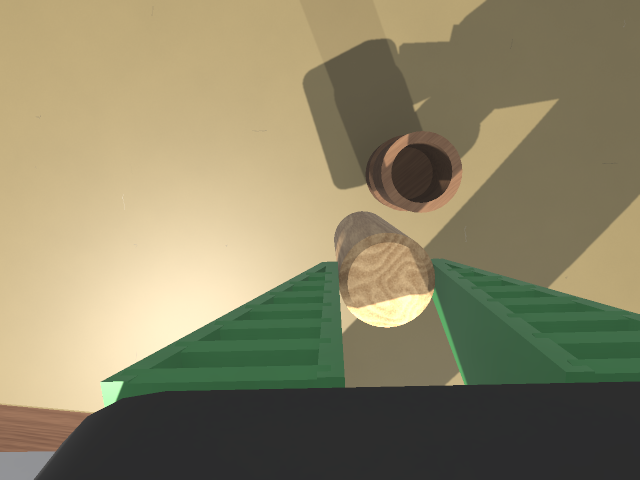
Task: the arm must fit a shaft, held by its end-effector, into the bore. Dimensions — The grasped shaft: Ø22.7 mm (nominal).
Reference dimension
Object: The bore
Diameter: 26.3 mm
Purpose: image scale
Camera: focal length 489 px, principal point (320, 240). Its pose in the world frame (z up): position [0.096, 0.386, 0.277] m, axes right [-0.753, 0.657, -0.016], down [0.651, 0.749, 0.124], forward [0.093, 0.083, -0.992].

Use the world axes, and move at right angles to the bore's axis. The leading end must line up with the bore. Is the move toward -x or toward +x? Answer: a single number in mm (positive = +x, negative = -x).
-38

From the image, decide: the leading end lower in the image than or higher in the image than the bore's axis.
lower

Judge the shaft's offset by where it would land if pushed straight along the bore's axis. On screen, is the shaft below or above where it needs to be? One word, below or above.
below

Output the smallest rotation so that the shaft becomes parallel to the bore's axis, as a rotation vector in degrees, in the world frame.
[0, 0, 0]

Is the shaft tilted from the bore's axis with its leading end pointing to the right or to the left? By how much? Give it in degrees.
0°

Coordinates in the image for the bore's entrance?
(421, 172)

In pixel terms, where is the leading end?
(362, 239)

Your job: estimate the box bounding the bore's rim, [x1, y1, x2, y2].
[391, 141, 452, 202]

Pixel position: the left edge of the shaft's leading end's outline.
(339, 239)

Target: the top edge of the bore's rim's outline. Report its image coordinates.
(422, 141)

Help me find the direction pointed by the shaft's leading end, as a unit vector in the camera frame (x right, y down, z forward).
[0.02, -0.12, 0.99]

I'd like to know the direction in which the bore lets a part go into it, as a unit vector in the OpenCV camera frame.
[0.02, -0.12, 0.99]

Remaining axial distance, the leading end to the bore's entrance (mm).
Unclear when looking along the axis: roughly 0 to 23 mm. A side view would help.
